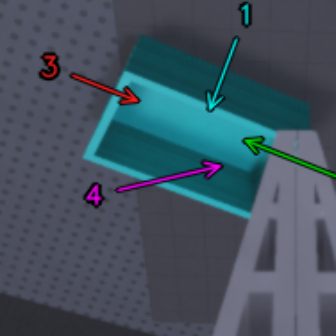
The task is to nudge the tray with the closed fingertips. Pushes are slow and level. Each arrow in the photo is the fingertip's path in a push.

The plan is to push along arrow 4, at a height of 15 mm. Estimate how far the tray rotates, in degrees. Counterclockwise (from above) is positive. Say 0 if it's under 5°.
24
